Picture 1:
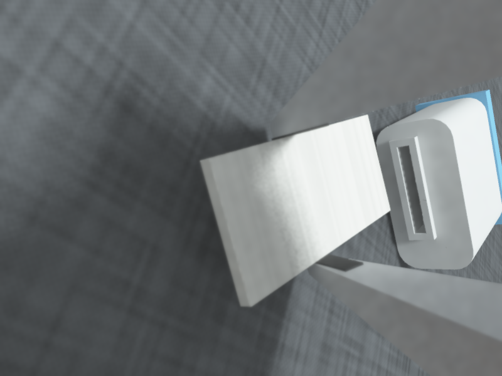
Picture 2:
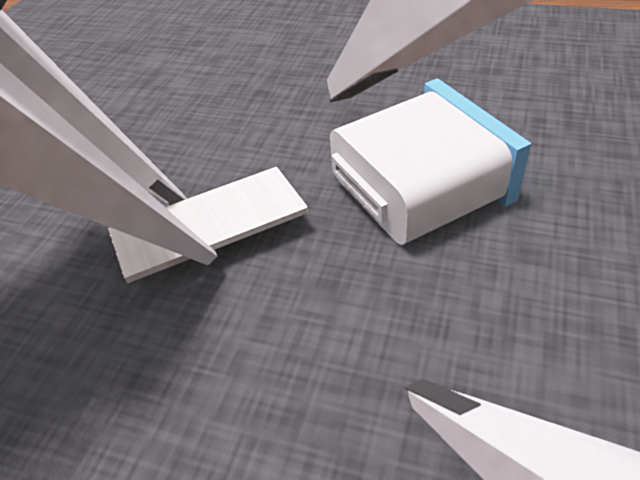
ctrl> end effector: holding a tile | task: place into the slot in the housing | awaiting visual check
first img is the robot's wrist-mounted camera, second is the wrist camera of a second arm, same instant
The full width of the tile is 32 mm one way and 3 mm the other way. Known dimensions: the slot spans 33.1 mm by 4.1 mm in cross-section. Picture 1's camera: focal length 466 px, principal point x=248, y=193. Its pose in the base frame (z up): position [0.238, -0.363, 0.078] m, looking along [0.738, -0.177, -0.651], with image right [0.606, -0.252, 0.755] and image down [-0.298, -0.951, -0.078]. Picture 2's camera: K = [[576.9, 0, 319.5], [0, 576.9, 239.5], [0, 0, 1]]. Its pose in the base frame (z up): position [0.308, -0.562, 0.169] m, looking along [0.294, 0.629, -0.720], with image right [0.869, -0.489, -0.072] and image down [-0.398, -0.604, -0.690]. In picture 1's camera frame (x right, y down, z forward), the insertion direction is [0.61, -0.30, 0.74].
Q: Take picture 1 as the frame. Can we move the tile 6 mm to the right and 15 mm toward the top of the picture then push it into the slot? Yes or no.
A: No. That move goes the wrong way. Swing the tile's rear end 3 degrees toward the bottom of the picture, pivoting on its tip. Turn it 3 degrees clockwise, as seen from its rear end. Move the tile 6 mm to the right and 15 mm toward the bottom of the picture. Then slide it straight in.
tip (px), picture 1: x=375, y=163
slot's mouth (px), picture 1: x=411, y=190
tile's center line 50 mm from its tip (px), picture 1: x=290, y=203
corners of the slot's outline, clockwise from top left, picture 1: x=397, y=147, x=408, y=146, x=425, y=233, x=414, y=233
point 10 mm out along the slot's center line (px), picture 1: x=401, y=199
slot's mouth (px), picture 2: x=355, y=188
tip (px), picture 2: x=291, y=188
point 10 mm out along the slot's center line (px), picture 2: x=334, y=197
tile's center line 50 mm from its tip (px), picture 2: x=177, y=231
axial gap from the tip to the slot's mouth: 21 mm
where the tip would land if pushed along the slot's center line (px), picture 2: x=335, y=170
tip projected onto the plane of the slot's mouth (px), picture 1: x=399, y=148

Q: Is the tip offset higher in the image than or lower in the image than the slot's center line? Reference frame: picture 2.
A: higher

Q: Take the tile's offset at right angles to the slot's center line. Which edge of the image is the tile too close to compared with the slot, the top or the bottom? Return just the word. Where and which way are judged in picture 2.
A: top

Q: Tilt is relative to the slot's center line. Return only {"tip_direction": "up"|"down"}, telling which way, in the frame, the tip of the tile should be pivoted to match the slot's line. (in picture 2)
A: {"tip_direction": "up"}
